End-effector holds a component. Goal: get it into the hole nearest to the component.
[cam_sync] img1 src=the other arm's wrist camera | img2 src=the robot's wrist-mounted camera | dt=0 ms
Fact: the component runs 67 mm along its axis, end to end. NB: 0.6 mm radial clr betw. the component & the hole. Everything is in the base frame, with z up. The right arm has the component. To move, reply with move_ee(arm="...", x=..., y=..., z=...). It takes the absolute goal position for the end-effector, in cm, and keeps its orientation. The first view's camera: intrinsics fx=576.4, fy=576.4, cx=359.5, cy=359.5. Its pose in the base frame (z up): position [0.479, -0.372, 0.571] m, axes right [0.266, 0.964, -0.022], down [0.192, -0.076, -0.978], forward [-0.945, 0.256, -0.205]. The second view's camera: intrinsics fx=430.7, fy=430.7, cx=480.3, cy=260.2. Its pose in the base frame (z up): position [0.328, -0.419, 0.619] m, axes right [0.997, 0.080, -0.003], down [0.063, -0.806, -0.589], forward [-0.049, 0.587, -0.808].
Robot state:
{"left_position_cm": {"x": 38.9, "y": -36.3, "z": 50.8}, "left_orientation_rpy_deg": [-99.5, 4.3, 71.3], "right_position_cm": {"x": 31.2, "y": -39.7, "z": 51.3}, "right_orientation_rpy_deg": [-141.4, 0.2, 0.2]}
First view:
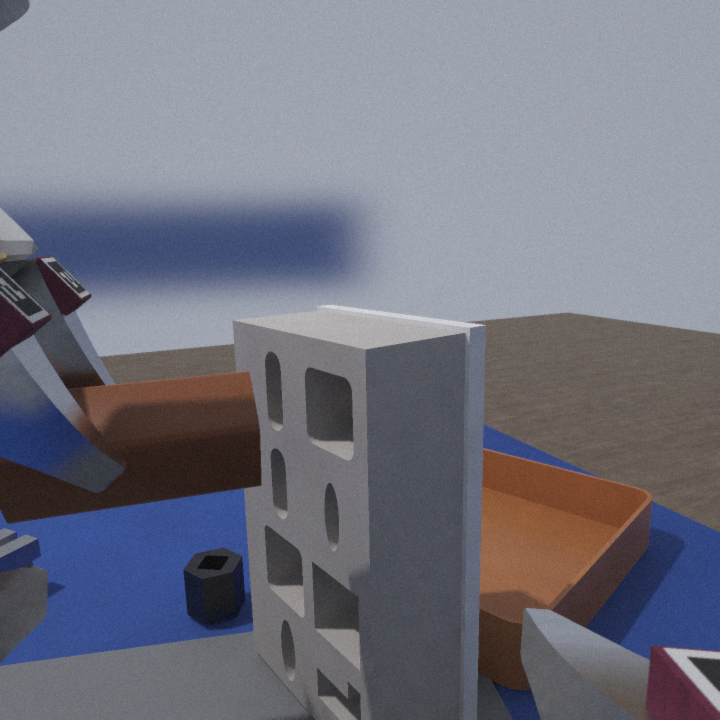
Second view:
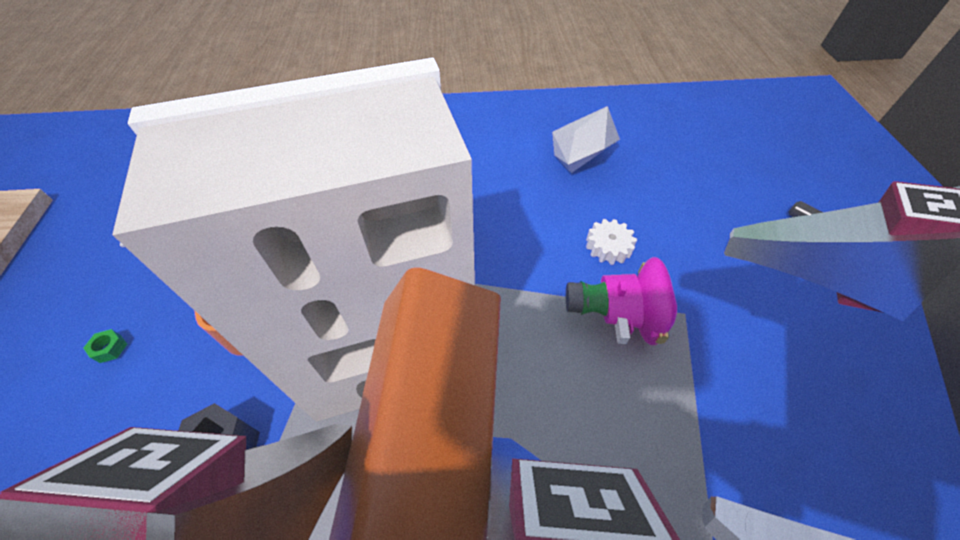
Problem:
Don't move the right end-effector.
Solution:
move_ee(arm="right", x=31.2, y=-39.7, z=51.3)

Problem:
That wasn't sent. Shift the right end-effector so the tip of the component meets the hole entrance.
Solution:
move_ee(arm="right", x=29.8, y=-37.2, z=51.1)
